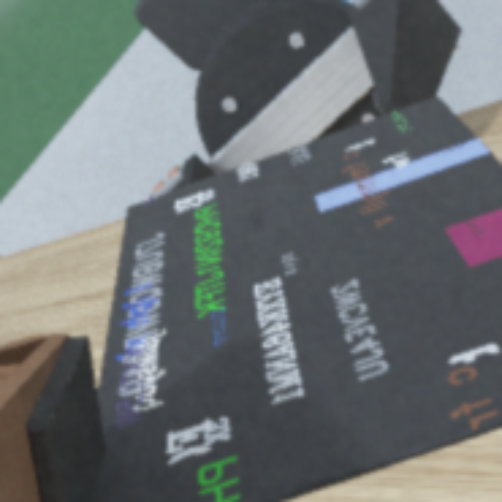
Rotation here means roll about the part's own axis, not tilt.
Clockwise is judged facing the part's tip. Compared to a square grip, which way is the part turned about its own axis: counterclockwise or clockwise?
Clockwise
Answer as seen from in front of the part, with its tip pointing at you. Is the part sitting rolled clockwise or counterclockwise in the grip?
Clockwise
